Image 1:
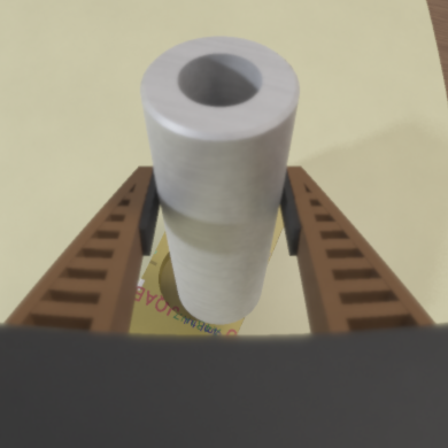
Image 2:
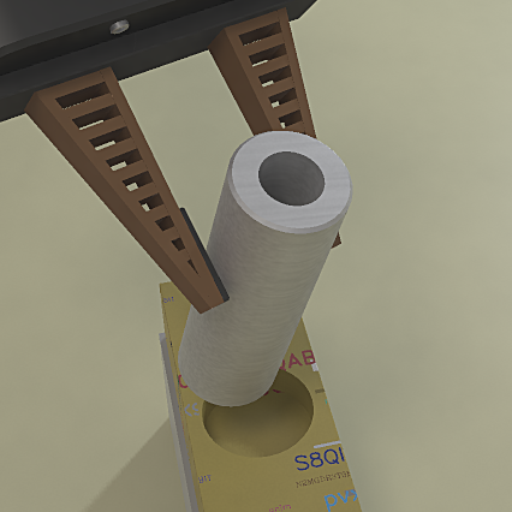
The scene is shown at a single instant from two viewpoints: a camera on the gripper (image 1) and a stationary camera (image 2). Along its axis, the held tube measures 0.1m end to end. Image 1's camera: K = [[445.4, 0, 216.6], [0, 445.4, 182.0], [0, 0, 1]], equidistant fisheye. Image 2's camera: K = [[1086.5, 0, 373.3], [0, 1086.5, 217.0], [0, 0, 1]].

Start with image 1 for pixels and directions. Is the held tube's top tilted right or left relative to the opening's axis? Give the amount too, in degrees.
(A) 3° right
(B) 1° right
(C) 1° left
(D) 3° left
D
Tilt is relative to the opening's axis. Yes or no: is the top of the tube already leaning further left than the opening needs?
yes
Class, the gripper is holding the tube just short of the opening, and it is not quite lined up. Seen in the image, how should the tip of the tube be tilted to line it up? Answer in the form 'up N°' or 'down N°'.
up 15°
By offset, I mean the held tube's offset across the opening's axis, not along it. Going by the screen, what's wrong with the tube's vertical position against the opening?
It's low
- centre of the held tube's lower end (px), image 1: (219, 284)
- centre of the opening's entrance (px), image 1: (201, 278)
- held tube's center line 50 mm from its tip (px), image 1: (219, 214)
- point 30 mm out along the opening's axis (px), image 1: (202, 265)
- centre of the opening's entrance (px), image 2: (258, 409)
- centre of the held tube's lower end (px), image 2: (228, 360)
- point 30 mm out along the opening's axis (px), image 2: (256, 354)
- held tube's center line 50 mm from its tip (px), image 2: (256, 280)
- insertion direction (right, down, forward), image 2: [-0.06, 0.71, 0.70]
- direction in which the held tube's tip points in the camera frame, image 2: [-0.27, 0.57, 0.78]
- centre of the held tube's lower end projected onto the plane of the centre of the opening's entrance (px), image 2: (230, 406)
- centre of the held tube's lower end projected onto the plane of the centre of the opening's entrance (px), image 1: (216, 293)
